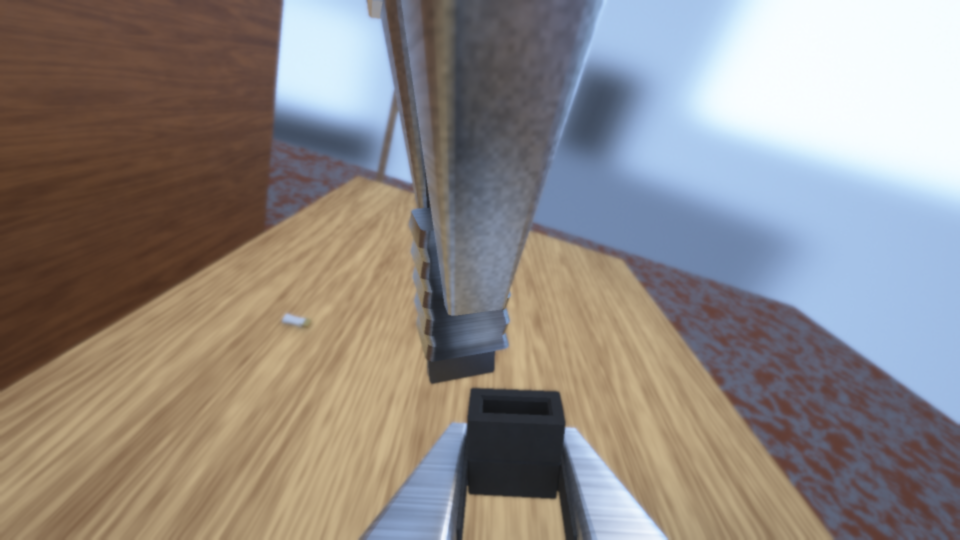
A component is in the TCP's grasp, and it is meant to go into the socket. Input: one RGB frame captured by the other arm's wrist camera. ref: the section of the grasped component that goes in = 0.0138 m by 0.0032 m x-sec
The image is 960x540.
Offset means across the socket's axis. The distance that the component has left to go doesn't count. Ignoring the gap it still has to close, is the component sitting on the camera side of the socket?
Yes
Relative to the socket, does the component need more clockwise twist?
Yes.
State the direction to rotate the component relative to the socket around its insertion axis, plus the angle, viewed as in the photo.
clockwise, 20°
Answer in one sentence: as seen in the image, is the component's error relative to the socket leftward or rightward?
Its error is leftward.
